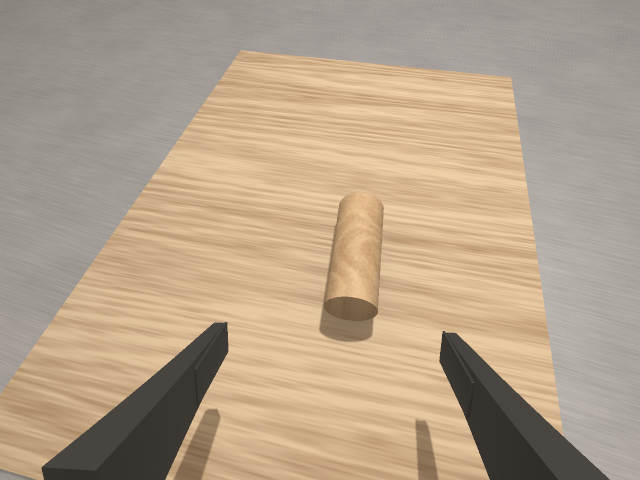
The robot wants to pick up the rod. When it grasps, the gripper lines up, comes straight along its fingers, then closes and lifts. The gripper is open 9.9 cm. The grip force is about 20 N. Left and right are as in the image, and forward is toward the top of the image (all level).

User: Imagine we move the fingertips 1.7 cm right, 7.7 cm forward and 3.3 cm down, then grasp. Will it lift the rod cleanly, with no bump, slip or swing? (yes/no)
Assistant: yes

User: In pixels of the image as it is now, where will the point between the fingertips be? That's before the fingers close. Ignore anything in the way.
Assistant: (355, 245)

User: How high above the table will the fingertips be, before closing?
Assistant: 1.7 cm

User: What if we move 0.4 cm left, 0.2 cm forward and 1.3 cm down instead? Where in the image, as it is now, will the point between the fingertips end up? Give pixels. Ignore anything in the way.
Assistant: (324, 346)

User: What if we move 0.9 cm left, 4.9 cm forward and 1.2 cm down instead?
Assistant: (314, 265)
